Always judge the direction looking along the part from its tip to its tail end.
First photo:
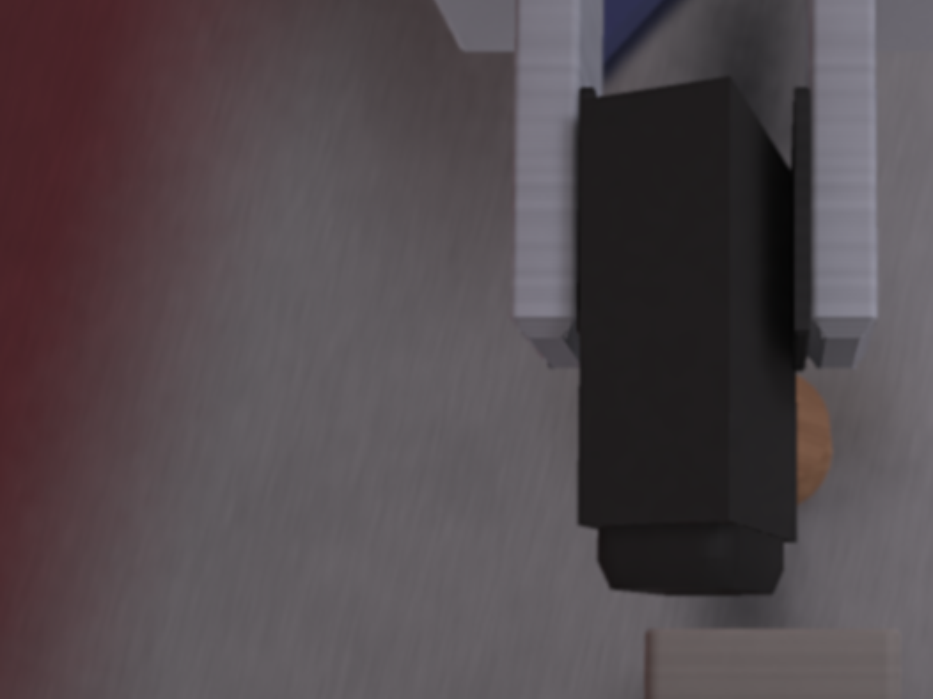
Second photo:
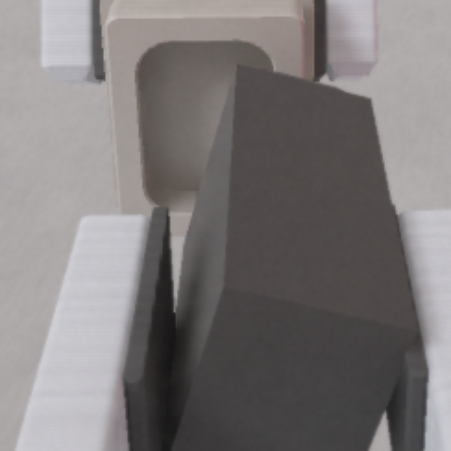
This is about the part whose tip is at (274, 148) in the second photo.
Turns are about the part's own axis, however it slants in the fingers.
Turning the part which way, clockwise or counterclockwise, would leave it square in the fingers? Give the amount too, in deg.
17° clockwise

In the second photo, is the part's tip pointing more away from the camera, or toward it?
Away
